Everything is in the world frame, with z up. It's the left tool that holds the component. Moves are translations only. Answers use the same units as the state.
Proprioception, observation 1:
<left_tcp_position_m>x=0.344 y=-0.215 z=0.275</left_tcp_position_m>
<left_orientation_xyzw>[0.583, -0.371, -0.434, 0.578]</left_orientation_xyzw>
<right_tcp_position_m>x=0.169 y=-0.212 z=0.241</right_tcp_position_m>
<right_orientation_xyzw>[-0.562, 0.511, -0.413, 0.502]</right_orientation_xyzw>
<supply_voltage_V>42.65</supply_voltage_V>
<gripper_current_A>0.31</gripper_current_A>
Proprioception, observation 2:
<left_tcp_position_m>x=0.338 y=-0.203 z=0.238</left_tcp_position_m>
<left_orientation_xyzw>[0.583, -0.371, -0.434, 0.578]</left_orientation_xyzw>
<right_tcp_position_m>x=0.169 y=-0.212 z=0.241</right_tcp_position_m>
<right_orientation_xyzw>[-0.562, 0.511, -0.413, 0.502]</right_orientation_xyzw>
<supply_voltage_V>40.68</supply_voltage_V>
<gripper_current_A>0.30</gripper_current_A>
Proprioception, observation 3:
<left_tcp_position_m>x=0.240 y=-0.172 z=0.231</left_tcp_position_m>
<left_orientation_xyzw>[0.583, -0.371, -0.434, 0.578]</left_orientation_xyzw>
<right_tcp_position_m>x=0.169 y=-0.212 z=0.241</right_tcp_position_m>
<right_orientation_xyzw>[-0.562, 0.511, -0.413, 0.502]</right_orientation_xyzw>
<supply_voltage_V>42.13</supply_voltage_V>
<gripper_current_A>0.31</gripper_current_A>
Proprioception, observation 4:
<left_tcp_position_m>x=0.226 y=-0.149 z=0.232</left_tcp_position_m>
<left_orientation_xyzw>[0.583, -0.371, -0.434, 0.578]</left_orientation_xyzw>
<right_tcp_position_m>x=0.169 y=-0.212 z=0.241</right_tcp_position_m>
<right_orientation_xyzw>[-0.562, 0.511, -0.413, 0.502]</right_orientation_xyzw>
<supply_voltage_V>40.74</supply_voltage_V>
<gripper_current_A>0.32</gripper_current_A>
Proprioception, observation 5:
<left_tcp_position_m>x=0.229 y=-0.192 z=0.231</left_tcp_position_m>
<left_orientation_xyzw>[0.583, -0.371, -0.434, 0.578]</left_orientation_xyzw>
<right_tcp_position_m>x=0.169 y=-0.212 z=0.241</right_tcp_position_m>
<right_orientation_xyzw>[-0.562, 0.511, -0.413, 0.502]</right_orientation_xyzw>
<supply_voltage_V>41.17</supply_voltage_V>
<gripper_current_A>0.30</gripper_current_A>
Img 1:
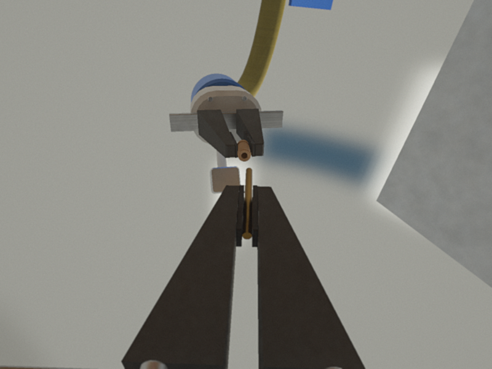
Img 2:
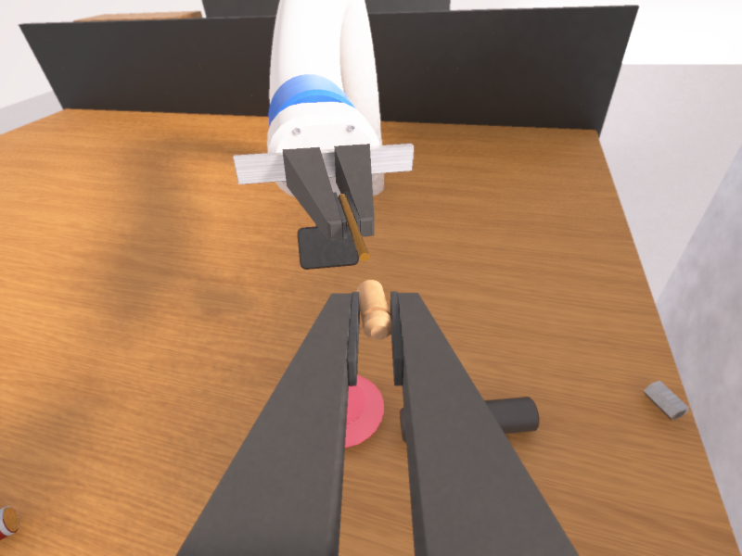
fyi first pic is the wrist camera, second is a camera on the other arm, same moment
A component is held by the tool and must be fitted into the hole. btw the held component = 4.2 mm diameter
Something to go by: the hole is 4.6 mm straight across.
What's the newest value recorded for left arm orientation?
[0.583, -0.371, -0.434, 0.578]
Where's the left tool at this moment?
x=0.229 y=-0.192 z=0.231
